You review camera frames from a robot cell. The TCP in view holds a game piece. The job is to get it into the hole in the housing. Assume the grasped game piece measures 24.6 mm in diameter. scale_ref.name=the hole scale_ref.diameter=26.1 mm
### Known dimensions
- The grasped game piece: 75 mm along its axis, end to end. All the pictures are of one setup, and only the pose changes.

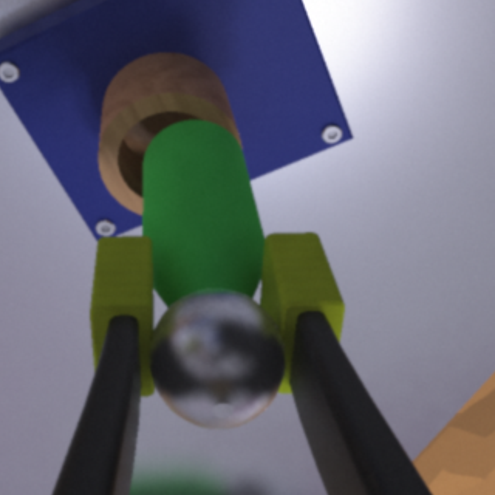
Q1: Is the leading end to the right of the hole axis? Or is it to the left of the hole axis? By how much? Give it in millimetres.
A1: Right, 5.4 mm
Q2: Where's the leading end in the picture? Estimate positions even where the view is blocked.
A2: (193, 164)
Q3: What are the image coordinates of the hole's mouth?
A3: (170, 159)
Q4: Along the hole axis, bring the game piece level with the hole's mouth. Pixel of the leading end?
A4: (193, 161)
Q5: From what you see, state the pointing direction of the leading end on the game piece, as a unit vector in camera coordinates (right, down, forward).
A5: [-0.02, -0.49, 0.87]
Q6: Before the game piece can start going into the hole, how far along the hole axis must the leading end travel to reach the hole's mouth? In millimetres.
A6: 1.6 mm

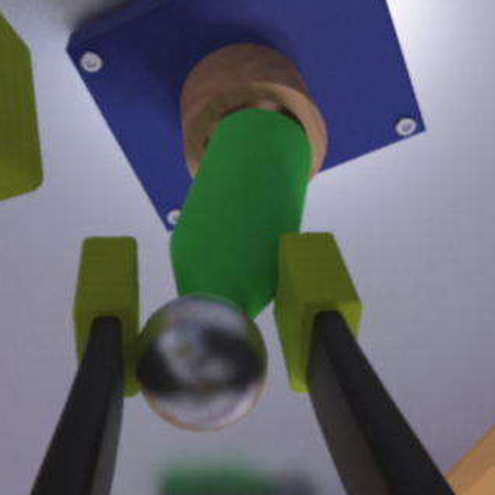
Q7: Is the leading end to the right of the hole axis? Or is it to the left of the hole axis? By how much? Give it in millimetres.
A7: Right, 0.7 mm
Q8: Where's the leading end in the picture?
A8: (259, 152)
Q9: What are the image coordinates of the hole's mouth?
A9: (255, 148)
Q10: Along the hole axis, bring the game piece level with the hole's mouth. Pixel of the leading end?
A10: (255, 139)
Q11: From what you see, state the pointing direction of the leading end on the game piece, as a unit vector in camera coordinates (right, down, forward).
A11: [0.26, -0.56, 0.79]
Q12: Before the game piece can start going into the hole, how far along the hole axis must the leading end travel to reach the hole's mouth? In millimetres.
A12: 7.0 mm

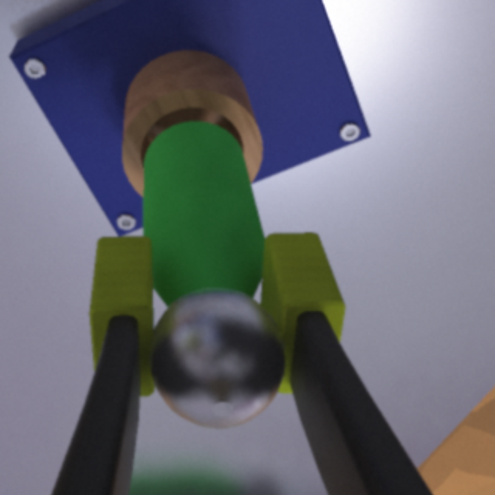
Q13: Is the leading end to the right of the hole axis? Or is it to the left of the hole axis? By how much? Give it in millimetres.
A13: Right, 0.1 mm
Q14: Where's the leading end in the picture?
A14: (194, 166)
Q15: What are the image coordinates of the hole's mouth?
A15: (192, 154)
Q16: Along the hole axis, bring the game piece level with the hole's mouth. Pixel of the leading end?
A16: (192, 154)
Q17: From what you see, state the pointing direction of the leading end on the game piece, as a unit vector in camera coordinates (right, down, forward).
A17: [-0.02, -0.49, 0.87]
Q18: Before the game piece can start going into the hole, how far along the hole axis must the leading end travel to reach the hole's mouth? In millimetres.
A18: 5.9 mm

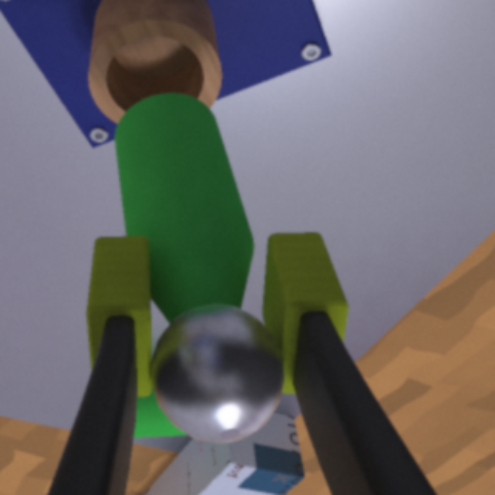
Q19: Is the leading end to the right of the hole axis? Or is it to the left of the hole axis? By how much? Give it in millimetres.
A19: Right, 2.4 mm
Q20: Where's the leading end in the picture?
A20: (166, 135)
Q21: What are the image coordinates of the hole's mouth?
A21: (155, 80)
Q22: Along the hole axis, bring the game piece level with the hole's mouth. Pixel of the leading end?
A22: (164, 77)
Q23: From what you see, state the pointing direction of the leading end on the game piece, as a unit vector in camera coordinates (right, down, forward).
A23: [-0.13, -0.65, 0.75]
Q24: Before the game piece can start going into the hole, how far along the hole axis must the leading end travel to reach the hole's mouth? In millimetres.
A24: 25.6 mm
